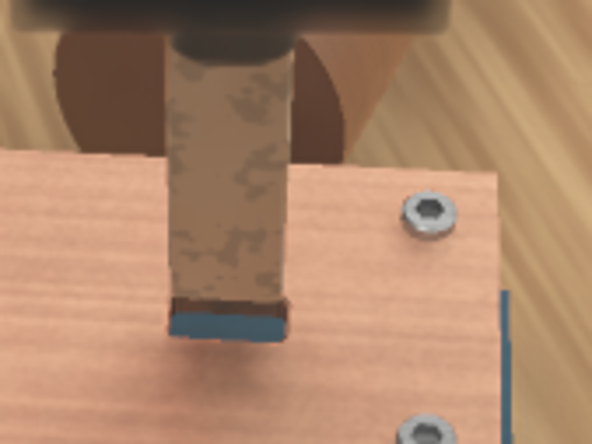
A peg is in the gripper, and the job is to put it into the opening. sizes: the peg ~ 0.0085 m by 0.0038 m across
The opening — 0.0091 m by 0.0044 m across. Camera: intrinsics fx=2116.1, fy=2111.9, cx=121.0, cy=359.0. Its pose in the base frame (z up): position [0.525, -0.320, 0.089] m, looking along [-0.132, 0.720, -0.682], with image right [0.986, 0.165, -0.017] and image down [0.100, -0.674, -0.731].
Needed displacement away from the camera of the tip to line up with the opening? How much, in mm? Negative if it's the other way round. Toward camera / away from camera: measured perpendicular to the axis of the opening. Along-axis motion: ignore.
-0.2
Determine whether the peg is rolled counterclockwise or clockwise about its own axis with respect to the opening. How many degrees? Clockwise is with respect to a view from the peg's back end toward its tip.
0.0°
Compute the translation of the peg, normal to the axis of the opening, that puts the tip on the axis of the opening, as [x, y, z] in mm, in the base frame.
[0.1, -0.2, 0.0]
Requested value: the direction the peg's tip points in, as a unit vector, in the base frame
[-0.01, 0.15, -0.99]
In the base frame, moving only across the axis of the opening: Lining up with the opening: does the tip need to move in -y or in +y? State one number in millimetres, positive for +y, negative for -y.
-0.2
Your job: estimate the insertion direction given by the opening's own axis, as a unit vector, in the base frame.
[-0.01, 0.15, -0.99]
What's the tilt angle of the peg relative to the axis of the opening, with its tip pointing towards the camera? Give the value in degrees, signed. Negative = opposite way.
-0.2
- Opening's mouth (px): (227, 315)
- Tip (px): (227, 281)
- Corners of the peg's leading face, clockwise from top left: (173, 259), (284, 265), (282, 303), (168, 296)
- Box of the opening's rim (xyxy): [165, 290, 288, 340]
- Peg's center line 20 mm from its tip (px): (229, 89)
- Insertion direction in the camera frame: [0.03, 0.62, 0.78]
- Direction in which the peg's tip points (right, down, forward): [0.03, 0.62, 0.78]
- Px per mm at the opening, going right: 13.1
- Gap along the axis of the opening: 3.8 mm
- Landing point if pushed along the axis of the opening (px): (226, 313)
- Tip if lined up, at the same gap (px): (227, 283)
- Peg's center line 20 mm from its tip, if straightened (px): (229, 89)
